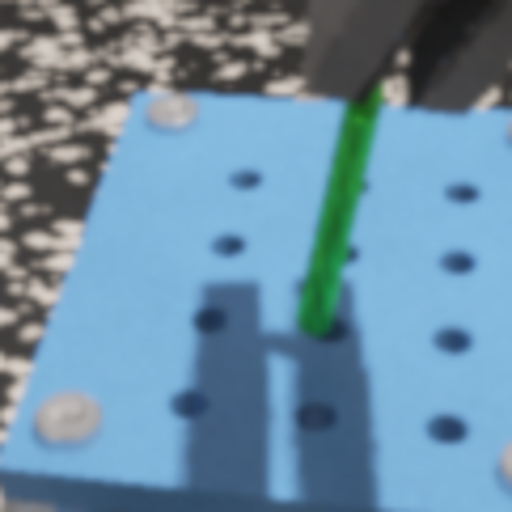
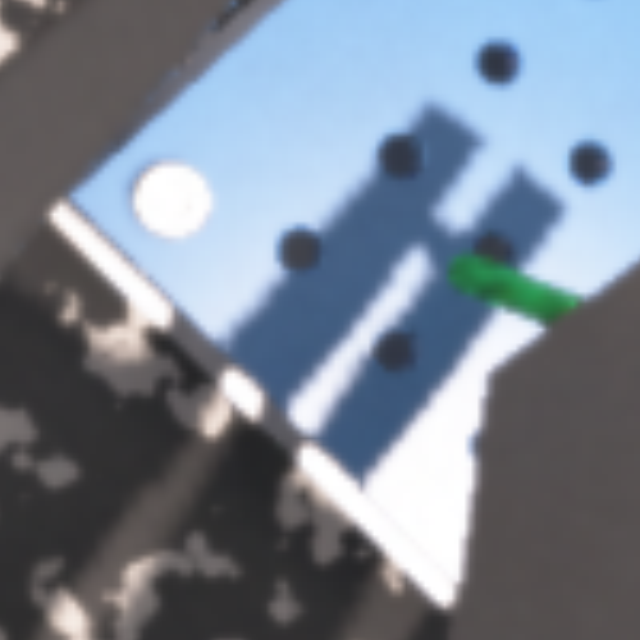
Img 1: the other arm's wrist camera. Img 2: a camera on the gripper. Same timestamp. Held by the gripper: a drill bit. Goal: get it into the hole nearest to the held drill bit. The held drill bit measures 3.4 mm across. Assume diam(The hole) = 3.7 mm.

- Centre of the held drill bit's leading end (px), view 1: (311,326)
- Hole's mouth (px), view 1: (328,328)
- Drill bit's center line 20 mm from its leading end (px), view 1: (352,151)
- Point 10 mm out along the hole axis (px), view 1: (325,244)
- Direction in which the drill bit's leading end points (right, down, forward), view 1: [-0.12, 0.87, 0.48]
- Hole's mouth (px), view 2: (494,255)
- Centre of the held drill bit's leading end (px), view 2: (465,272)
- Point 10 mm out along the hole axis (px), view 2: (522,256)
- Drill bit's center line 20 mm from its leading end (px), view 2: (560,310)
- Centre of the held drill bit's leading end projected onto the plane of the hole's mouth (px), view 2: (458,271)
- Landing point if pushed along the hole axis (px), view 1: (312,350)
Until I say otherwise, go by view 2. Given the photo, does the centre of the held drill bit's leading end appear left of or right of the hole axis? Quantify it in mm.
Left, 3.1 mm
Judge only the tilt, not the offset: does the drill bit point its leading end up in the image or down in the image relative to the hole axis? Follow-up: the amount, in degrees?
Up, 8°
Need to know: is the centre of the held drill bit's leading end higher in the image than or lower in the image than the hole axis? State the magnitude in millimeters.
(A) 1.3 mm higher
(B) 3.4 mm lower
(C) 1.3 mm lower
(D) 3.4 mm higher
C
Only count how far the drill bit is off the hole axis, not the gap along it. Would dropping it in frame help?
No
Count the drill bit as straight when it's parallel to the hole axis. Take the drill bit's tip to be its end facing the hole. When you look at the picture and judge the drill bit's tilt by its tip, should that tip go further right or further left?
The tip should go further right.
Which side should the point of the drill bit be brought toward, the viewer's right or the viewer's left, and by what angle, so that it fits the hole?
The viewer's right, 9°
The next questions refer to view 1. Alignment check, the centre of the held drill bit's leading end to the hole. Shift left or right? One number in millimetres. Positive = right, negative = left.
1.6
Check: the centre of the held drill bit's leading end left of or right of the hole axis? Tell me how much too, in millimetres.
Left, 1.6 mm
